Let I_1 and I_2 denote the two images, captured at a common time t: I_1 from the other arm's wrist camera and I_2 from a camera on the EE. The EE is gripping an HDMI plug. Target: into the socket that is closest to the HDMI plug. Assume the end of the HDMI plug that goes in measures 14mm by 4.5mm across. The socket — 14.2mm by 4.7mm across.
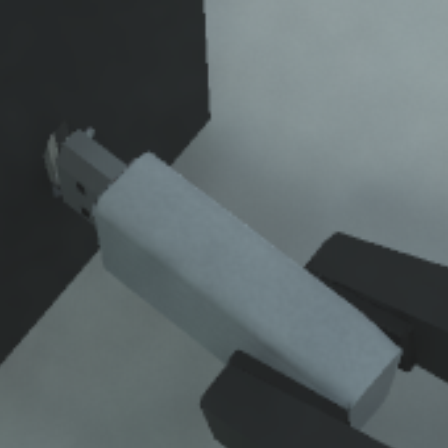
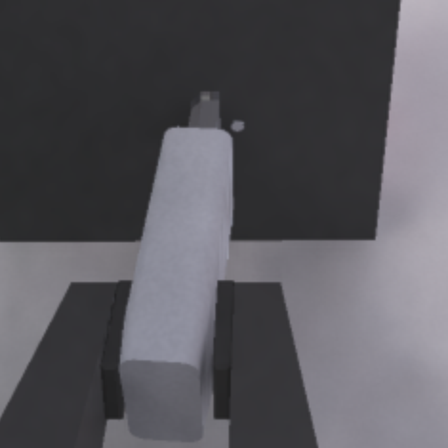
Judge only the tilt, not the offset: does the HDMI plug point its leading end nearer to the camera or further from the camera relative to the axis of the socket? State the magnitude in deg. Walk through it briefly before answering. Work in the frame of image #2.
If it were straight, the HDMI plug would be seen about 42° from end-on
It's seen about 44° from end-on
Its tail end leans 44 - 42 = 2° further from the camera, so its leading end points nearer to the camera
Answer: nearer, 2°

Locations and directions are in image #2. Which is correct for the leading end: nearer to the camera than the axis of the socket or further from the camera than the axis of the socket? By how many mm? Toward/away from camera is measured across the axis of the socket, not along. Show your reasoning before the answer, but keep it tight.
Image #2: leading end at (206, 131), socket at (206, 125)
Image #1: leading end at (70, 169), socket at (61, 163)
Let g be the gap along the axis, d the offset away from image #2's camera, and s the offset to the right in image #2
s ≈ 0.1 mm
In image #2 it looks 1.0 mm out along the axis: 0.66 g + 0.75 d = 1.0
In image #1 it looks 1.3 mm out along the axis: 0.91 g + 0.37 d + 0.18 s = 1.3
Solving: g = 1.3 mm, d = 0.1 mm
Answer: further, 0.1 mm

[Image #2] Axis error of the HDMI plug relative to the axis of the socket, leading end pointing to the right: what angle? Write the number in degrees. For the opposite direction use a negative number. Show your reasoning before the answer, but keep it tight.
Leading end at (206, 131)
30 mm back along its center line: (182, 281)
If it were straight, that would be at (197, 279)
The difference has a component of 14.6 px to the left
At about 7.34 px/mm, that's 14.6 / 7.34 = 2.0 mm
Its tail end leans asin(2.0 / 30) = 4° that way, so its leading end points to the right
Answer: +4

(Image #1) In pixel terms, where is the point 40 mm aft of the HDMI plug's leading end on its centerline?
(318, 362)

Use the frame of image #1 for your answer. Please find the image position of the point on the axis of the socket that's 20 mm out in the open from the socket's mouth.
(188, 247)

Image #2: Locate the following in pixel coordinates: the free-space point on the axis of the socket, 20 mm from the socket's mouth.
(200, 215)

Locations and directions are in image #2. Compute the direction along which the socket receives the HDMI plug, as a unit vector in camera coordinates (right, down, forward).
[0.00, -0.59, 0.81]

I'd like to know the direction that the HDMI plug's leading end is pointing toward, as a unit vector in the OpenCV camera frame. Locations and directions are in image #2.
[0.07, -0.60, 0.80]

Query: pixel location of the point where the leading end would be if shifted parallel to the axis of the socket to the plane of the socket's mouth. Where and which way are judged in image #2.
(207, 125)

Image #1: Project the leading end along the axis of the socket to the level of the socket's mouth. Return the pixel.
(61, 163)
